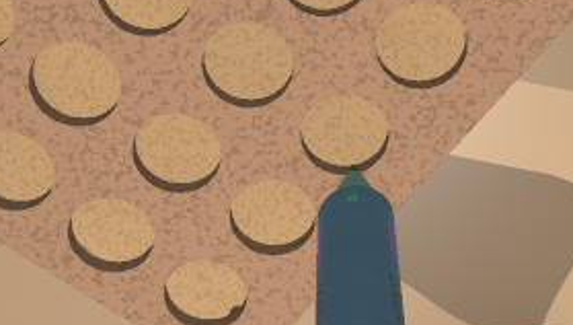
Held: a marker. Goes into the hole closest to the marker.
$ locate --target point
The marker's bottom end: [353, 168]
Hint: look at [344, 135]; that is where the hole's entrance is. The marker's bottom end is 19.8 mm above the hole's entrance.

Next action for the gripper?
It's lined up and straight, so push it straight in.
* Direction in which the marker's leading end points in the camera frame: [-0.03, -0.44, 0.90]
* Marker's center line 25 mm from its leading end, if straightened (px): [355, 220]
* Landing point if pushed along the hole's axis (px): [352, 132]
